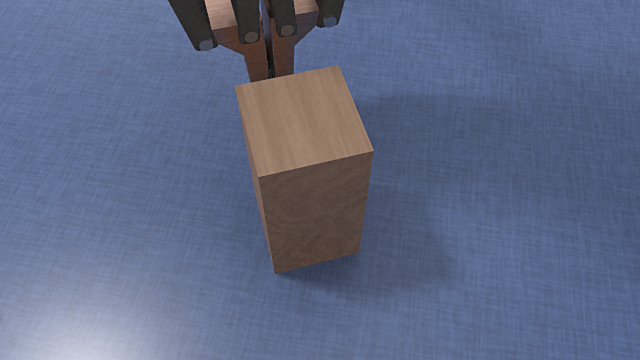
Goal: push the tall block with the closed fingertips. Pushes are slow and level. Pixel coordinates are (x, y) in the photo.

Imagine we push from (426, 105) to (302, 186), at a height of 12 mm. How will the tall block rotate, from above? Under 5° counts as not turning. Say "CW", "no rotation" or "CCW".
CCW

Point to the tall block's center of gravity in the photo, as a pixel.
(303, 178)
